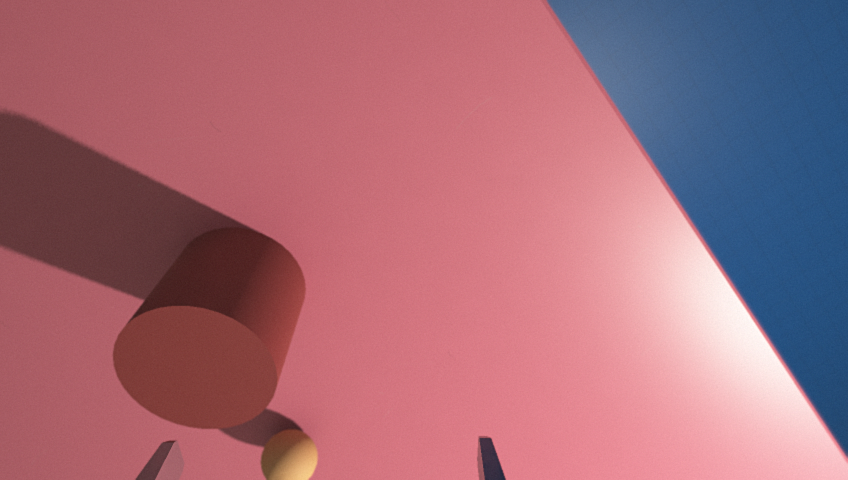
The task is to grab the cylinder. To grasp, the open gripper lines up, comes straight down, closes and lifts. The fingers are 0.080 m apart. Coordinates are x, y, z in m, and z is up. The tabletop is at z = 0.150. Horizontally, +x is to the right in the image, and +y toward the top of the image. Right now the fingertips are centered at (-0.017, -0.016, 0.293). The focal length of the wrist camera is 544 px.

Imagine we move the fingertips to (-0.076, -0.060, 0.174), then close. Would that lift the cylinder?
No
